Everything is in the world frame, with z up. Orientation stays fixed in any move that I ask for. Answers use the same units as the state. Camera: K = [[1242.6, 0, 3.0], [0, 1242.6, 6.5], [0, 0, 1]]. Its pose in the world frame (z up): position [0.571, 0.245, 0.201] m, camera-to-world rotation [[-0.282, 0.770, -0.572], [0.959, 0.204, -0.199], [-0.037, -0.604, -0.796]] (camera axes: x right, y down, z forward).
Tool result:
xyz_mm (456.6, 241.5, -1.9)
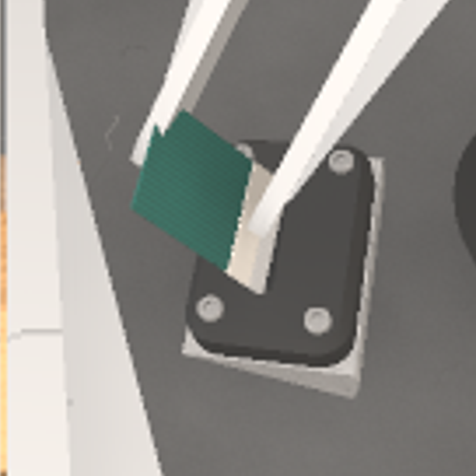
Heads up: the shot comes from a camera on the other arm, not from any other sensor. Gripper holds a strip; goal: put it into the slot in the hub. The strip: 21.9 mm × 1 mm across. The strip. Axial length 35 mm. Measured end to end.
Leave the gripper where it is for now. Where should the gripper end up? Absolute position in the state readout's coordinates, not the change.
(456.6, 241.5, -1.9)

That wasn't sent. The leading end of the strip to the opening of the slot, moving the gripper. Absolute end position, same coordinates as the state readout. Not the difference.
(453.4, 241.7, -5.4)
